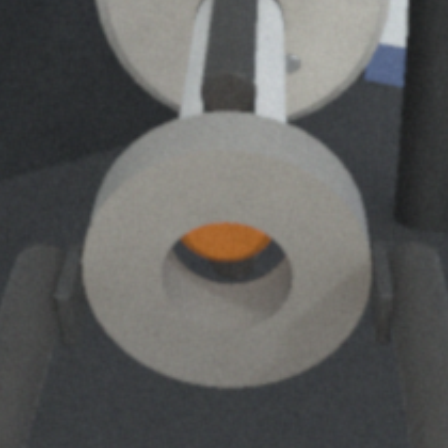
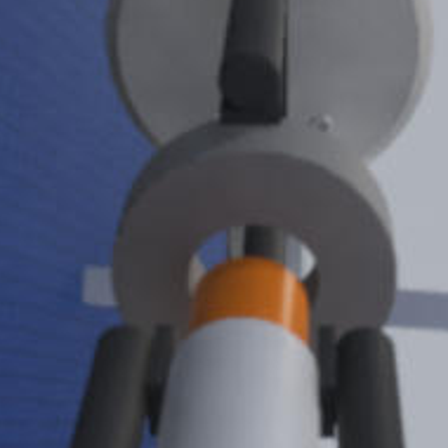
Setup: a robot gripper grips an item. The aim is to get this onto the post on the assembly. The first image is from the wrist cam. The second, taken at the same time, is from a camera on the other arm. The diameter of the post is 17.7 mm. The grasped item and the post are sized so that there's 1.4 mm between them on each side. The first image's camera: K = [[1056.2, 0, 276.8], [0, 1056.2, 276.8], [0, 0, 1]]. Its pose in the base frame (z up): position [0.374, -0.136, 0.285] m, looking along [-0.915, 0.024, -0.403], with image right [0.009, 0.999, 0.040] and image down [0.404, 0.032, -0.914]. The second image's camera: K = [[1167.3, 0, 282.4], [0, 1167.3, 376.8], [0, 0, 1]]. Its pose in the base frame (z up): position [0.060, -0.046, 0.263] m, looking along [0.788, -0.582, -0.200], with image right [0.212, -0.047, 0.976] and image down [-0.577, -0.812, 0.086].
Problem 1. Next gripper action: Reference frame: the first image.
It's lined up and straight, so guide it straight on.
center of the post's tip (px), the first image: (225, 224)
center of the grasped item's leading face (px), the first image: (230, 234)
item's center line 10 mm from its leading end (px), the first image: (227, 268)
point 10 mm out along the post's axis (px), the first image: (222, 258)
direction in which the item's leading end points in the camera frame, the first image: [0.00, -0.57, 0.82]
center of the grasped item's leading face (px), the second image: (253, 282)
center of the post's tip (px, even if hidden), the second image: (250, 300)
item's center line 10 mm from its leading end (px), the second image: (256, 250)
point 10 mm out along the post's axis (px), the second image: (252, 267)
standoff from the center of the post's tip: 3.5 mm
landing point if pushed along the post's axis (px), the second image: (252, 294)
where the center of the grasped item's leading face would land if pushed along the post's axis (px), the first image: (230, 222)

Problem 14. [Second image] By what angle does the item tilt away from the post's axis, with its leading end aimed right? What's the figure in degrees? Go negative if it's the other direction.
0
